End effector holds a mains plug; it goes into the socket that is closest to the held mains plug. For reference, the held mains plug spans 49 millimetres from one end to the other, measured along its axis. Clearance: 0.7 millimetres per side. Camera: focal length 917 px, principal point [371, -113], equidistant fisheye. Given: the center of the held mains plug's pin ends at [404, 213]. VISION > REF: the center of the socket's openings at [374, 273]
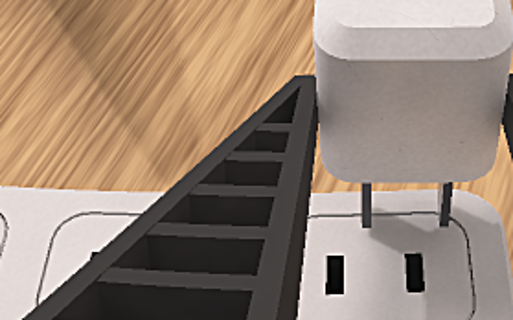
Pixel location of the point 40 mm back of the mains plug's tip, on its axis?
[412, 46]
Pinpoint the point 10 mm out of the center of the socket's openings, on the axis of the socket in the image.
[373, 238]
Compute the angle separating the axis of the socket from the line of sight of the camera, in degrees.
33.5 deg
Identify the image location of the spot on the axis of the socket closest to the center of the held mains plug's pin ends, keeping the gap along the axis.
[374, 269]
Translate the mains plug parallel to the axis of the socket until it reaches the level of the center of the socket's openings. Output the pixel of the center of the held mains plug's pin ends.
[404, 217]
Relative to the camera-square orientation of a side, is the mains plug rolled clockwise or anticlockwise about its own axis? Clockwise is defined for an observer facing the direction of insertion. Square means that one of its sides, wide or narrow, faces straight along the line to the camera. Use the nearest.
Anticlockwise
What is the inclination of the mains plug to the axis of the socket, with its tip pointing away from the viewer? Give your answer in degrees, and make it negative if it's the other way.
2.9
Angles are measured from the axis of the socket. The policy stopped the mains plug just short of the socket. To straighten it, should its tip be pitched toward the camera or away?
Its tip should be pitched toward the camera.
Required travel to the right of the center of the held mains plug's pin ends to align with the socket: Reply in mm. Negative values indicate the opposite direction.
-5
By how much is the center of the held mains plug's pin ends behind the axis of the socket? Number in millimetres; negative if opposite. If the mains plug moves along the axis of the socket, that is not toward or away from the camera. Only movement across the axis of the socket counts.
11
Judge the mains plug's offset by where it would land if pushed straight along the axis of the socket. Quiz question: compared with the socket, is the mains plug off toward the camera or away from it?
Away from it
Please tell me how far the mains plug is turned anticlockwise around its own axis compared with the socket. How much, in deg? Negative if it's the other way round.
-1.4
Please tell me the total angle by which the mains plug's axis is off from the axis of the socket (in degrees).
3.0 deg
